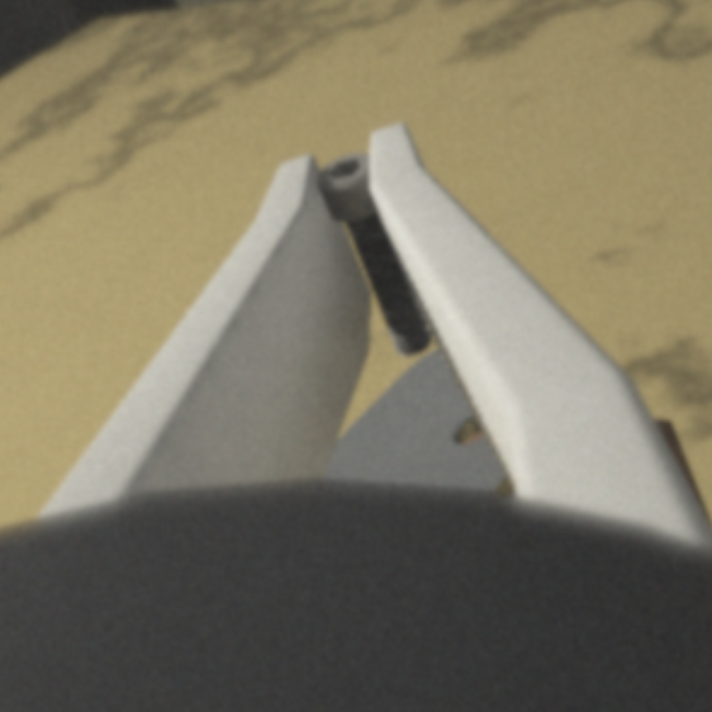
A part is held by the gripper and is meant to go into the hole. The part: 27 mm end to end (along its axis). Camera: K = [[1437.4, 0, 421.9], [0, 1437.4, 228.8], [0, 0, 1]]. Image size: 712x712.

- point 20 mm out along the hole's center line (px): (415, 309)
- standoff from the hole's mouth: 18.1 mm

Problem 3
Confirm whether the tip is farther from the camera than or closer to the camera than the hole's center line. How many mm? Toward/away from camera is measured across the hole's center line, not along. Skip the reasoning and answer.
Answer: closer, 5.5 mm

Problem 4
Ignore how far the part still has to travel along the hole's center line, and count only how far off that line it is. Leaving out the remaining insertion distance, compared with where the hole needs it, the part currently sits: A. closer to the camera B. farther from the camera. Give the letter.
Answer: A

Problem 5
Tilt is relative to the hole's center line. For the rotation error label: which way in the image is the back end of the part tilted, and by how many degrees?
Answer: Right, 4°

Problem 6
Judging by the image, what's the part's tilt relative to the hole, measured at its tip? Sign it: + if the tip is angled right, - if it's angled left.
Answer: -4°
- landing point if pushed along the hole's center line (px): (467, 455)
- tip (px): (414, 345)
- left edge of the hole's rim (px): (453, 437)

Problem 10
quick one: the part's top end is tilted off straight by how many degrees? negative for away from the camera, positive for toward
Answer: +7°

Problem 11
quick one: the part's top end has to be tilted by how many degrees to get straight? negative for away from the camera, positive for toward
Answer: -7°
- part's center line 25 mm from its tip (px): (351, 182)
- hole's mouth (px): (472, 428)
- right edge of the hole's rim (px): (491, 419)
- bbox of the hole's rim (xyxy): [453, 415, 491, 442]
